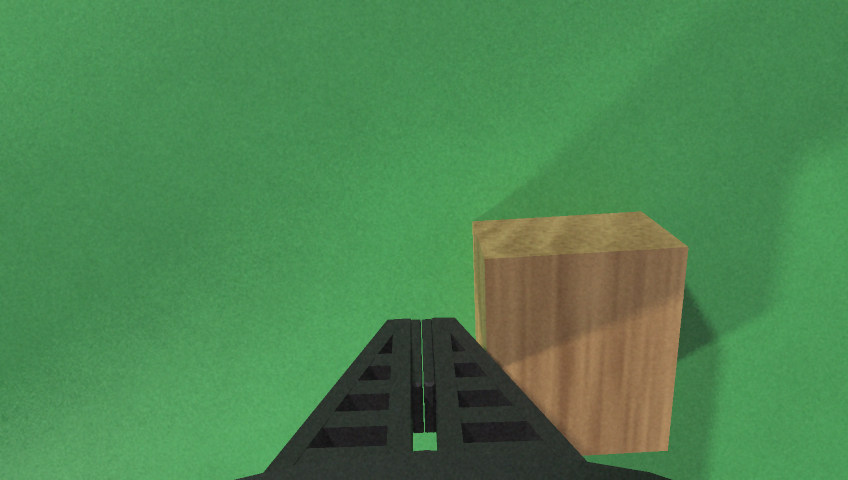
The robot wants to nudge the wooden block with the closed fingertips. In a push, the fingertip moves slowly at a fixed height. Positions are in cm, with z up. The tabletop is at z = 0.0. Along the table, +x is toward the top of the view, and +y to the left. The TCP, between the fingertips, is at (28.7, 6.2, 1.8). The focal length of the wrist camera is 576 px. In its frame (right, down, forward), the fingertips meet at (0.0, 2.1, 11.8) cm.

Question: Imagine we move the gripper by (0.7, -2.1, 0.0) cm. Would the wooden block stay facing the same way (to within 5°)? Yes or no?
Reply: No
